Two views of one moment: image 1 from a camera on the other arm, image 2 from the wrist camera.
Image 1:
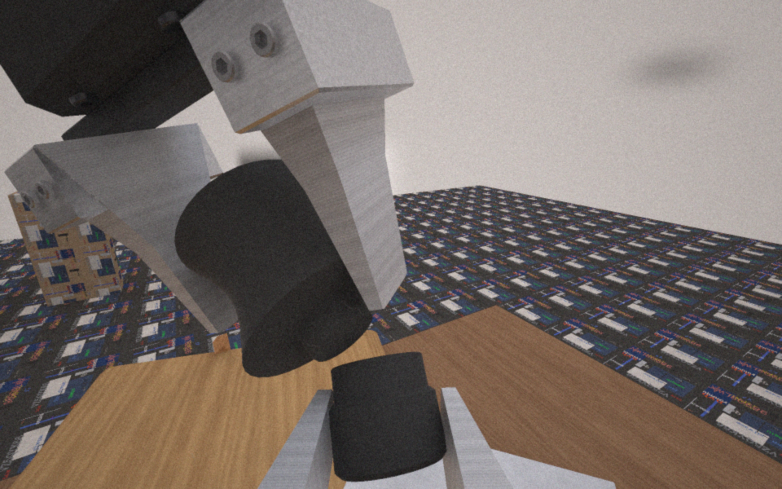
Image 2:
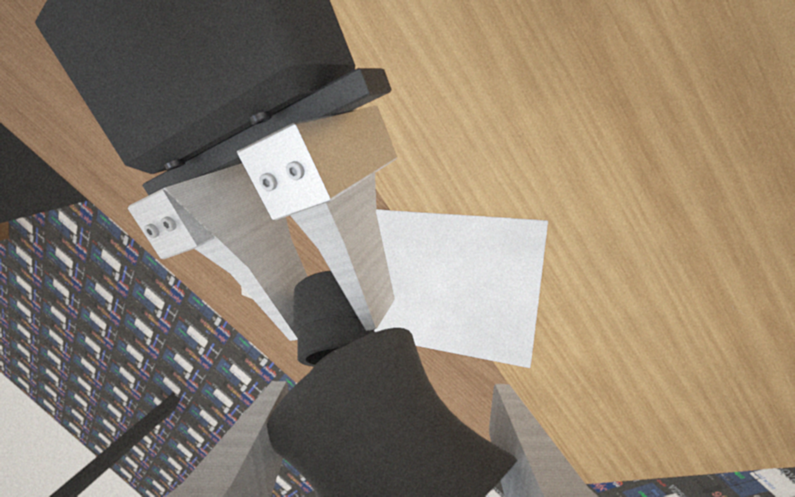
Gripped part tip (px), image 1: (345, 337)
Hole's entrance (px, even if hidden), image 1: (376, 361)
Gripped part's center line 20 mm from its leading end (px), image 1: (301, 281)
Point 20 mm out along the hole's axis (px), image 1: (365, 289)
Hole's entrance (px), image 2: (337, 357)
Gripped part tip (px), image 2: (333, 367)
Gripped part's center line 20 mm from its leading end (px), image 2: (375, 431)
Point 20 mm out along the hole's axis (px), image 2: (340, 429)
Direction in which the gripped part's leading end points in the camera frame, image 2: [-0.60, -0.60, 0.53]
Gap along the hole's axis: 5.9 mm
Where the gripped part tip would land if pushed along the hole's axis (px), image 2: (332, 346)
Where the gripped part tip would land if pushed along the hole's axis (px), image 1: (348, 362)

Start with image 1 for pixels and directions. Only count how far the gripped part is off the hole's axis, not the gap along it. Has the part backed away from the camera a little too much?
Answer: No

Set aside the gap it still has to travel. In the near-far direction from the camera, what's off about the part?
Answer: It's too near the camera.

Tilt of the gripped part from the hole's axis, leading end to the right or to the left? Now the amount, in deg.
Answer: Right, 29°

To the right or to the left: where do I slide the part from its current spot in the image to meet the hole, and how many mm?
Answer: To the right, 7.0 mm

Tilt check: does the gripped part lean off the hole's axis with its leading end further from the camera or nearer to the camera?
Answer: Nearer

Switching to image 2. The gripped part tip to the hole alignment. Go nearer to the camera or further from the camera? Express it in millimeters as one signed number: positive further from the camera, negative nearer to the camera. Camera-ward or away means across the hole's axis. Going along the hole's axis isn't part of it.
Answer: 11.9

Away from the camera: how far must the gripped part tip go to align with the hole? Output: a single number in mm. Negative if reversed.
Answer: 11.9
